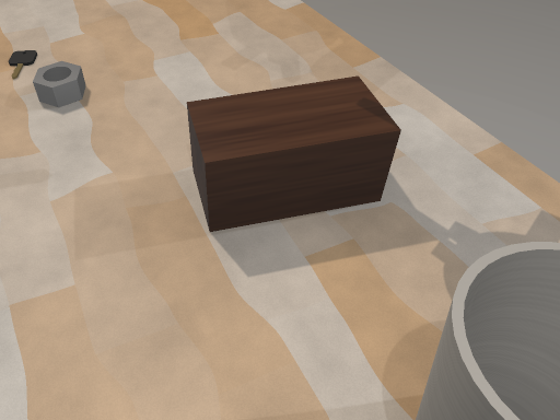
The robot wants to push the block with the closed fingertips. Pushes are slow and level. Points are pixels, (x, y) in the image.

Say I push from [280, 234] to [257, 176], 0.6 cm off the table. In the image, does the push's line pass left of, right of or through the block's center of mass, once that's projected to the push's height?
Left of it

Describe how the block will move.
It slides, and turns clockwise by about 30° (seen from above).
